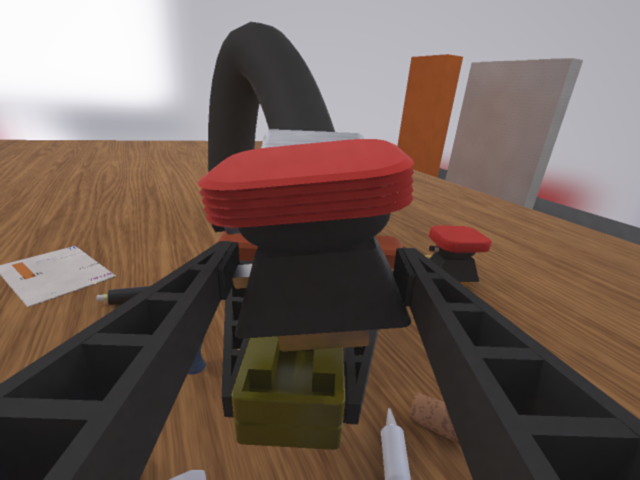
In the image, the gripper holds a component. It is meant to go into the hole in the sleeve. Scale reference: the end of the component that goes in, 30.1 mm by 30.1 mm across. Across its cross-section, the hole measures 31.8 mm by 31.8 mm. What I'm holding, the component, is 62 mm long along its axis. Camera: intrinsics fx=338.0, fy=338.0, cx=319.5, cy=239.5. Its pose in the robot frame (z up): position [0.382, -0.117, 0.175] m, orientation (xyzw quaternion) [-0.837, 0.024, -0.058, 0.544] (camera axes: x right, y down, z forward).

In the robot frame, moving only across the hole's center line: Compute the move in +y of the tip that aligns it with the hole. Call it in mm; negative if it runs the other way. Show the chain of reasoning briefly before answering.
Move right ≈ -11.3 mm, along [1.00, -0.09, 0.03]
Move away from the camera ≈ -5.1 mm, along [0.09, 1.00, 0.00]
y: -11.3 × -0.09 + -5.1 × 1.0 = -4.1 mm
Final answer: -4.1

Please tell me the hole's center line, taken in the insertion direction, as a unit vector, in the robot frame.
[0.03, -0.01, -1.00]

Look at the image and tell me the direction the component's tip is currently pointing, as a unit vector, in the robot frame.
[0.17, 0.01, -0.99]

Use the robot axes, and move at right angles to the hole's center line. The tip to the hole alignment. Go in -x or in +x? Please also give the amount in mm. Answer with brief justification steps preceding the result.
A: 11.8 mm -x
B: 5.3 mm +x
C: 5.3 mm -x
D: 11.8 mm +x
Move right ≈ -11.3 mm, along [1.00, -0.09, 0.03]
Move away from the camera ≈ -5.1 mm, along [0.09, 1.00, 0.00]
x: -11.3 × 1.0 + -5.1 × 0.09 = -11.8 mm
Final answer: A

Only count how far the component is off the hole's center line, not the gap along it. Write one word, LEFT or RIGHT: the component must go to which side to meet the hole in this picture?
LEFT

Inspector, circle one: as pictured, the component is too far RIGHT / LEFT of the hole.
Right

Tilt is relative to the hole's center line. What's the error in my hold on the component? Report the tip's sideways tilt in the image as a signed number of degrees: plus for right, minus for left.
7°

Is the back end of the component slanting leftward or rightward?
It slants leftward.

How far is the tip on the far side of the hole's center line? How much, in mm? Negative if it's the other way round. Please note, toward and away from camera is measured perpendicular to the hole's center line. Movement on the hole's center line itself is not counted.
5.1

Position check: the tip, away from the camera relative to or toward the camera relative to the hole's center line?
Away

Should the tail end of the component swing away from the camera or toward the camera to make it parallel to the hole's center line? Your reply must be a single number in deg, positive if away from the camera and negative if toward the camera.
1

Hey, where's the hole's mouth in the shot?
(293,359)

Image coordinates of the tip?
(324,321)

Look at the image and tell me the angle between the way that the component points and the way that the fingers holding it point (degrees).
88

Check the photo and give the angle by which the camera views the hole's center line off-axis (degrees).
47

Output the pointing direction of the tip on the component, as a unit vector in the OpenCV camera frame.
[0.09, 0.90, 0.42]

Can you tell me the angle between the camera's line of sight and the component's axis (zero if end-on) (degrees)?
51

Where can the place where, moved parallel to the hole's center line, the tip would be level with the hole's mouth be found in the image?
(323,350)
